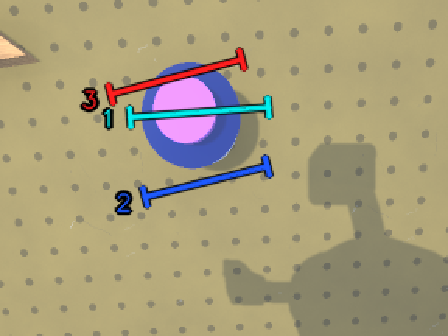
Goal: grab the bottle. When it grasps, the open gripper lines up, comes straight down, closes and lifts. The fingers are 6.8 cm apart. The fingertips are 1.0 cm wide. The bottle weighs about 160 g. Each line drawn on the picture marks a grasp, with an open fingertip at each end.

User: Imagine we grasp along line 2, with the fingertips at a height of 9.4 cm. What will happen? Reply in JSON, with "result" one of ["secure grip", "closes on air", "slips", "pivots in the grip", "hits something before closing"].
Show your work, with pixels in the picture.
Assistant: Open fingertips: [145, 197] and [267, 166]
Way in: clear.
Between the pads: nothing. They close 0.6 cm to the side of it.
Answer: {"result": "closes on air"}
